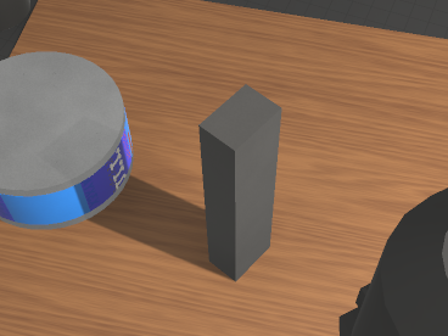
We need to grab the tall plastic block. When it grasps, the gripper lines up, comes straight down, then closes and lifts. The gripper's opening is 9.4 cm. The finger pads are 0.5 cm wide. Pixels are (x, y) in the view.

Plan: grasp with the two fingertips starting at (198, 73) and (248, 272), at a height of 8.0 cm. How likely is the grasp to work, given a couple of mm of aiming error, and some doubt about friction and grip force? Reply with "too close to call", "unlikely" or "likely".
too close to call
